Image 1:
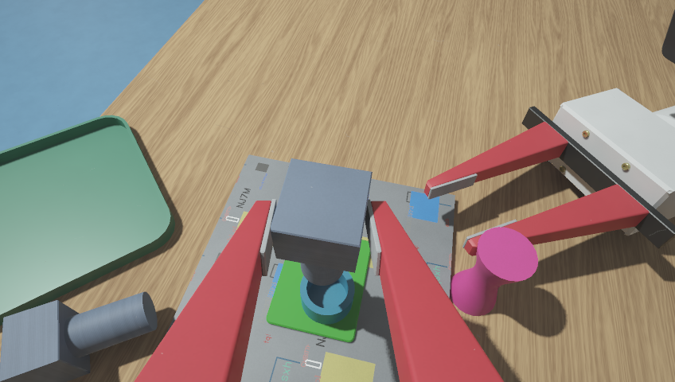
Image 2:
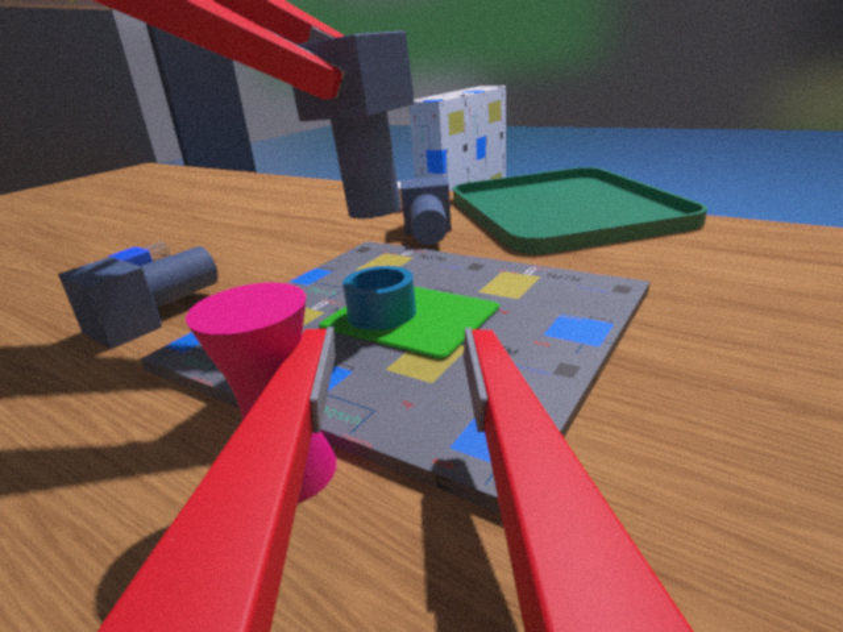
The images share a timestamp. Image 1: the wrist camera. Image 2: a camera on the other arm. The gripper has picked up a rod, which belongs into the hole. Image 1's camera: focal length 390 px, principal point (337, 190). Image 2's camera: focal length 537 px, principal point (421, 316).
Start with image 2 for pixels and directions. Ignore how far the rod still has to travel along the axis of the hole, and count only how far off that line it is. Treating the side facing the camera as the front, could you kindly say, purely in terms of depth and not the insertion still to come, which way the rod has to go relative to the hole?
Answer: Toward the front
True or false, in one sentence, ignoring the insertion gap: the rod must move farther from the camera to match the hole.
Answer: False, it must not move farther from the camera.
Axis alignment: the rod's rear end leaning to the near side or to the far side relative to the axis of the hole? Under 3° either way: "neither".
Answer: neither
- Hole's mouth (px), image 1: (327, 287)
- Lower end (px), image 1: (322, 264)
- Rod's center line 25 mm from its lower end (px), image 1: (322, 244)
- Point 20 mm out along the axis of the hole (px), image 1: (328, 274)
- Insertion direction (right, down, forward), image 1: [-0.04, 0.57, 0.82]
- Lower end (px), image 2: (374, 211)
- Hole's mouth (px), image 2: (377, 278)
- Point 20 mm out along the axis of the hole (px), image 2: (372, 236)
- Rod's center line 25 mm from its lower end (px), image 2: (364, 151)
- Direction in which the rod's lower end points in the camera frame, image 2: [0.13, 0.89, 0.43]
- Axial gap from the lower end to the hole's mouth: 30.5 mm
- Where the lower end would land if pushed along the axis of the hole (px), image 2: (382, 276)
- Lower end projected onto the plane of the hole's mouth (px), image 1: (322, 285)
